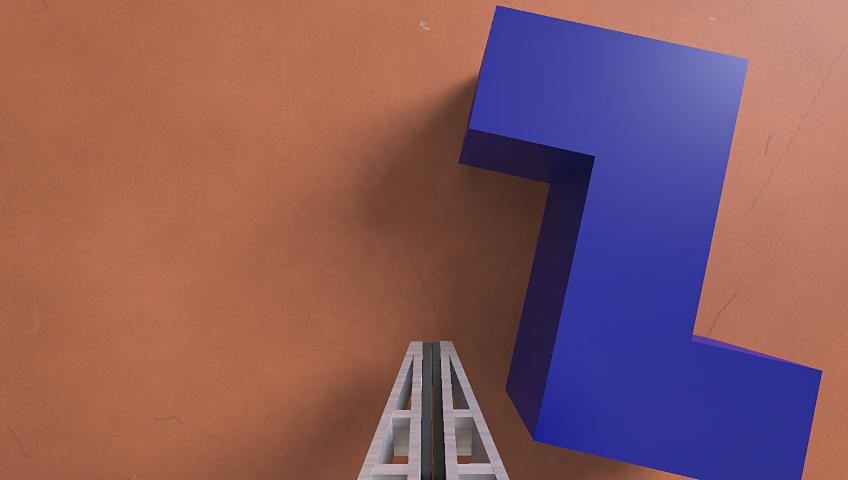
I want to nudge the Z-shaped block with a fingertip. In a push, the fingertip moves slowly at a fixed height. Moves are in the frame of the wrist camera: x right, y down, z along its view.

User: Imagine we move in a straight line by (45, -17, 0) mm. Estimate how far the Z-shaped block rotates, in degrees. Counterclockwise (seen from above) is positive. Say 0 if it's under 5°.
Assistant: 30
